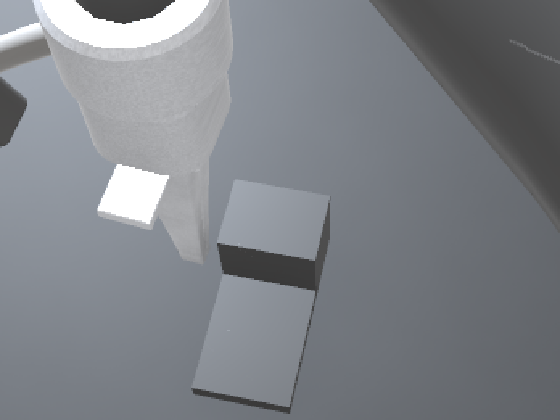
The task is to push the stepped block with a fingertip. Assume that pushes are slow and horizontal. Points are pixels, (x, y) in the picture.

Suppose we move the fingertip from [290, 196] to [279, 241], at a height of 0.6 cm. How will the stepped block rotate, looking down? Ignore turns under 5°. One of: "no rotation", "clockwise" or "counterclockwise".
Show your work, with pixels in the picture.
In the picture, it goes mostly down.
The center of mass is at [270, 267]. Projected to the push's height, it's at [271, 277].
The push's line passes through the center of mass.
Pushing down, through the center of mass, slides it with almost no turn.
Answer: no rotation
